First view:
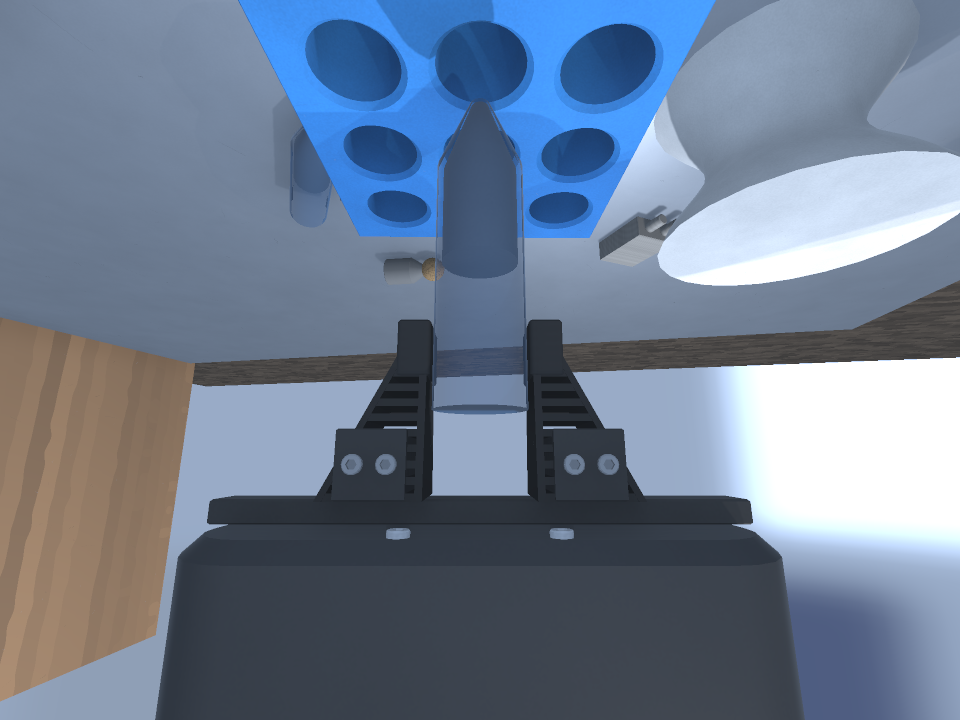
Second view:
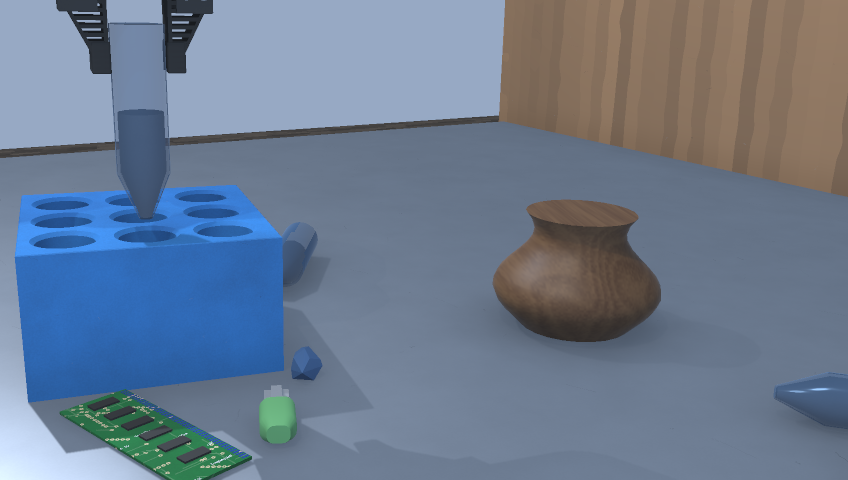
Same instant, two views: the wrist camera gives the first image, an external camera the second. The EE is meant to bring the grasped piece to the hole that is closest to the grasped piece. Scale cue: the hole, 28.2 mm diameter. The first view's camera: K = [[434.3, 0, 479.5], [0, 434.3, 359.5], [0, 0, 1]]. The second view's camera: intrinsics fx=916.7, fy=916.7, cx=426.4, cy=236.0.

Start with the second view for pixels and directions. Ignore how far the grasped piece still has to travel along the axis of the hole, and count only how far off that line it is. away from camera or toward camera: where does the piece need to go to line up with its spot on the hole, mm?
toward camera, 6.1 mm
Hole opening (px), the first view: [481, 71]
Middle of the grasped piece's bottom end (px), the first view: [480, 106]
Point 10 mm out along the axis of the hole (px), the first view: [481, 99]
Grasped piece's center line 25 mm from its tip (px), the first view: [480, 176]
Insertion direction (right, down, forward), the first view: [0.00, -0.98, 0.22]
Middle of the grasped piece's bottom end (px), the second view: [146, 218]
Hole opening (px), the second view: [147, 233]
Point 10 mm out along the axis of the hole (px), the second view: [146, 214]
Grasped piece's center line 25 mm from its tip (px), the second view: [143, 169]
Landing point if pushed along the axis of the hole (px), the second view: [146, 230]
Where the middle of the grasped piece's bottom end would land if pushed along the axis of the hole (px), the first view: [480, 88]
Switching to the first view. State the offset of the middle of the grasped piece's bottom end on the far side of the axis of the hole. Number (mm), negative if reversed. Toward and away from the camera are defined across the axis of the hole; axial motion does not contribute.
+6.1
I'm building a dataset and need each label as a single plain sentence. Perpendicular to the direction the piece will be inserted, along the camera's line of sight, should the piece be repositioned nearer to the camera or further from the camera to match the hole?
It should be repositioned nearer to the camera.
